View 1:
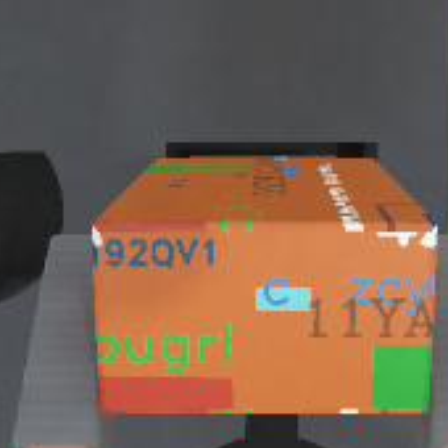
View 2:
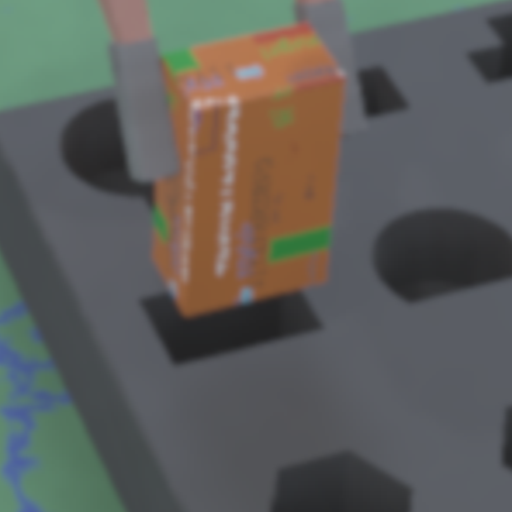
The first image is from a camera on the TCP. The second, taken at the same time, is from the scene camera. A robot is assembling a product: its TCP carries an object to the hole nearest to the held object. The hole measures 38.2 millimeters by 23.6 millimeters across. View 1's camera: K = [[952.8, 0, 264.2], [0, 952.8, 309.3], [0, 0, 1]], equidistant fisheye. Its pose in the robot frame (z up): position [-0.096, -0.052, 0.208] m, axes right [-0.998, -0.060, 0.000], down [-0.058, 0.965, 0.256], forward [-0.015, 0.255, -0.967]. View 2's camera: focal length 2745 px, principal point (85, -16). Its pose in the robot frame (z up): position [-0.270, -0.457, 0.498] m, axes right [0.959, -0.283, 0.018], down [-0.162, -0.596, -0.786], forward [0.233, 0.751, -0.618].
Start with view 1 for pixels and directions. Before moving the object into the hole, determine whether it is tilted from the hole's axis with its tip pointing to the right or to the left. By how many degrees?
0.1 deg right

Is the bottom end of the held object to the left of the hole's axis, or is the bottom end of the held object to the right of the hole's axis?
left

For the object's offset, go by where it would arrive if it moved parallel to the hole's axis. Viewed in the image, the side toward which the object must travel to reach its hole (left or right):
Right
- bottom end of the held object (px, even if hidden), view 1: (265, 217)
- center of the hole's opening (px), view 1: (271, 206)
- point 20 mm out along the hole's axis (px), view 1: (272, 225)
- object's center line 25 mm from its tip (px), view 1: (264, 247)
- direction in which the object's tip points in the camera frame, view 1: [0.00, -0.26, 0.96]
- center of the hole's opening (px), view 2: (230, 313)
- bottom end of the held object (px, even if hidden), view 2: (238, 272)
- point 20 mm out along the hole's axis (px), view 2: (235, 252)
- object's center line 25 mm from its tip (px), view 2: (244, 192)
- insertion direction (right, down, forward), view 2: [-0.02, 0.79, 0.62]
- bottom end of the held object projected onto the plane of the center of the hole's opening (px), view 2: (235, 313)
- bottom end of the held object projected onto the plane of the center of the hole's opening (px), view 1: (265, 205)

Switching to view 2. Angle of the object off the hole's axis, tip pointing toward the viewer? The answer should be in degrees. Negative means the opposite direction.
0.5
